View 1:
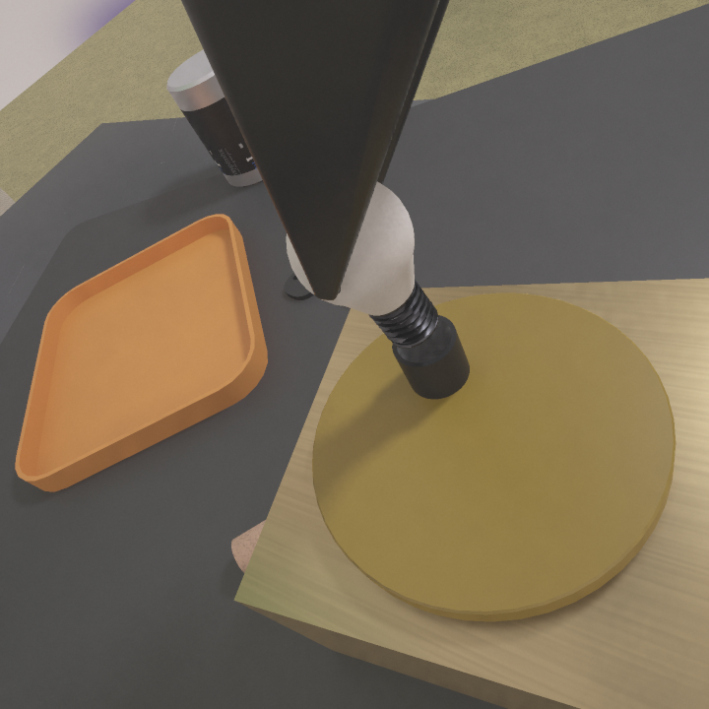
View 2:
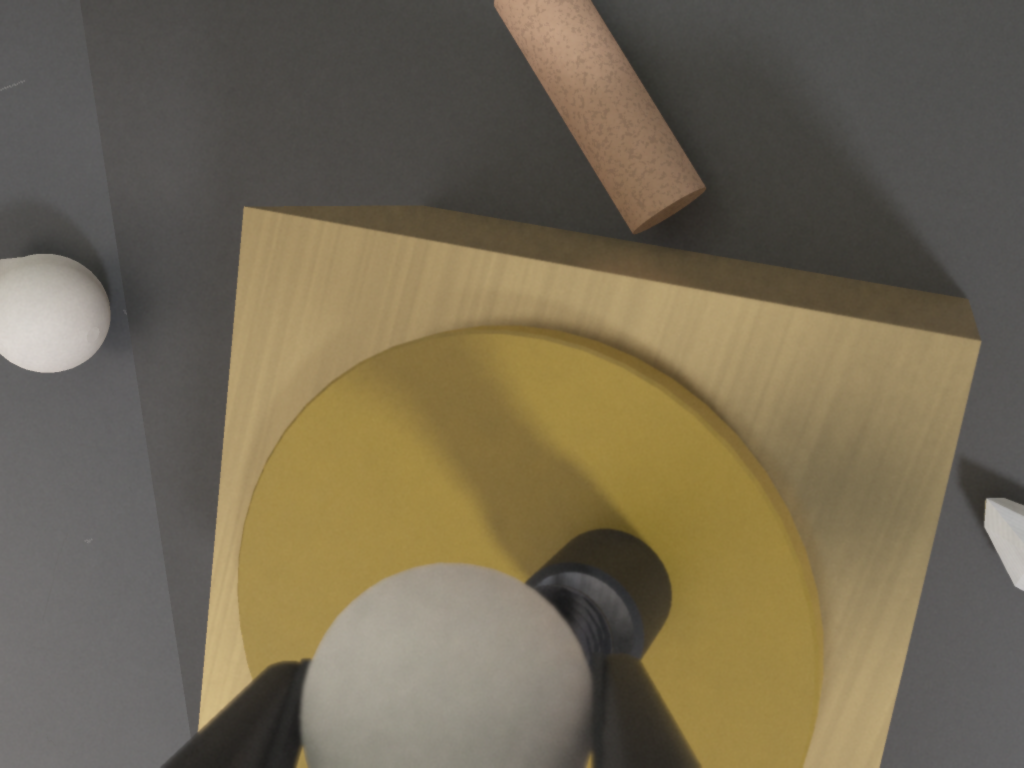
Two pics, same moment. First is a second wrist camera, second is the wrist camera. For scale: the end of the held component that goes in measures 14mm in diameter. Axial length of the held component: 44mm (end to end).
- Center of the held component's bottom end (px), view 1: (414, 326)
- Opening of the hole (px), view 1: (423, 339)
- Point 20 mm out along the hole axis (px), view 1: (398, 286)
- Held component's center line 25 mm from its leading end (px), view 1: (363, 259)
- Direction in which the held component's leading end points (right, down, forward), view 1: [0.52, 0.55, 0.66]
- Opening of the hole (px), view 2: (576, 629)
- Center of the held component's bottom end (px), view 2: (559, 640)
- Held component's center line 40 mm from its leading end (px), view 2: (400, 741)
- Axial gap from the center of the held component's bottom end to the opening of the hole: 5.8 mm
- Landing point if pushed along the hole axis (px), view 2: (574, 623)
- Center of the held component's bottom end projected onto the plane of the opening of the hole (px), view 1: (420, 340)

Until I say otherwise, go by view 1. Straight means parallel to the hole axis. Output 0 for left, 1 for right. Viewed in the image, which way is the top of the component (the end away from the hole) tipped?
0

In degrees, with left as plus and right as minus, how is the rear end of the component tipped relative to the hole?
+9°

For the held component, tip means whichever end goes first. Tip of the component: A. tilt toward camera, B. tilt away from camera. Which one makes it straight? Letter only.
B

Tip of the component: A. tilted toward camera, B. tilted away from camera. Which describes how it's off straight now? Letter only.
A

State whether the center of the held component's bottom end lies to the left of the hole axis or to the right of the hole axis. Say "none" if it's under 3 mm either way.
none
